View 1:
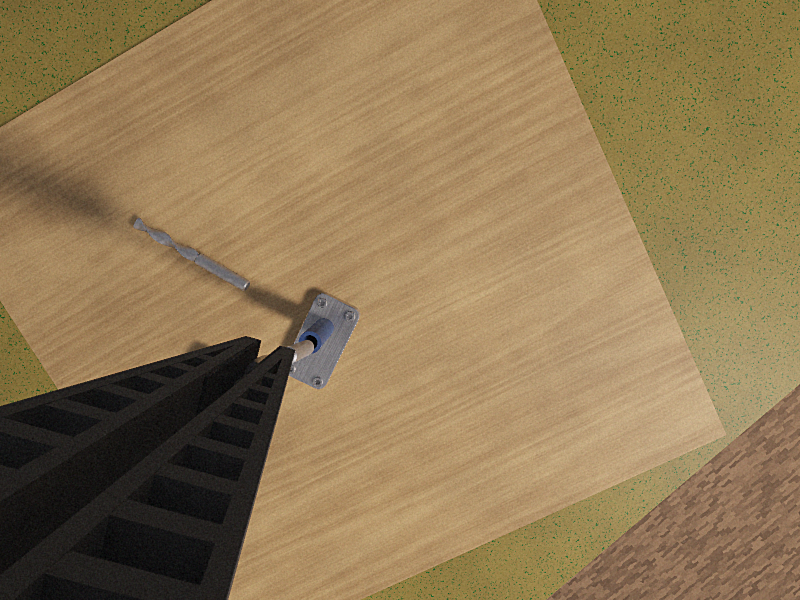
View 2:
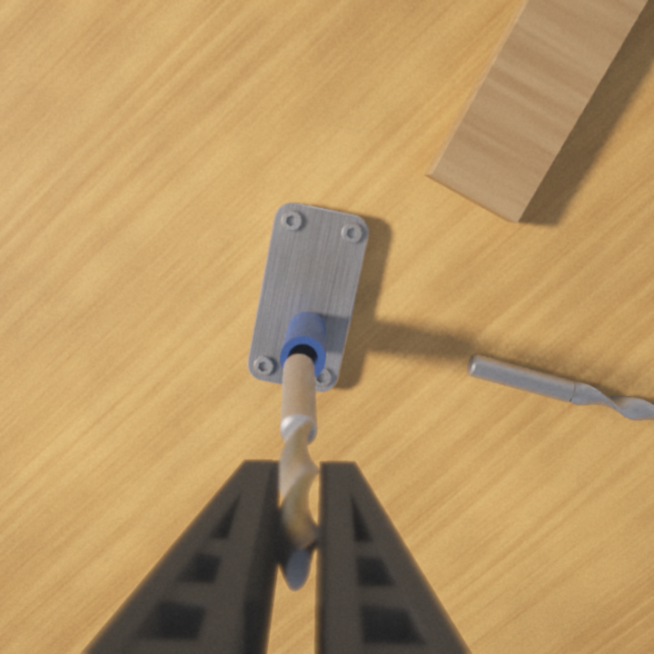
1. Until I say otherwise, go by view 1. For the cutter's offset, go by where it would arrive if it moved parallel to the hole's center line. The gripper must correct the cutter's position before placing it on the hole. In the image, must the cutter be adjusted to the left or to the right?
To the left
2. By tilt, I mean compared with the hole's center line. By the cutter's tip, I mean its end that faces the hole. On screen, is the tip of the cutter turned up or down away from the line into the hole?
down
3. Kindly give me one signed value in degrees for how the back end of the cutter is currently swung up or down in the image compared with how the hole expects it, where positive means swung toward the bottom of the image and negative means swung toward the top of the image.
-8.6°
